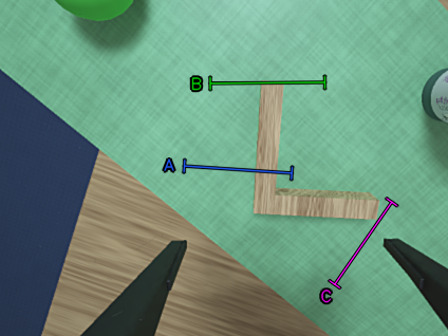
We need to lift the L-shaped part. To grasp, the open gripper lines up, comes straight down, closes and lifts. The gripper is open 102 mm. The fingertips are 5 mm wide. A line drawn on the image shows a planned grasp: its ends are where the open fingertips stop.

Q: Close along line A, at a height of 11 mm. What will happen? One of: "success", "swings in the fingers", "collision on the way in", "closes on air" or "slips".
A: success
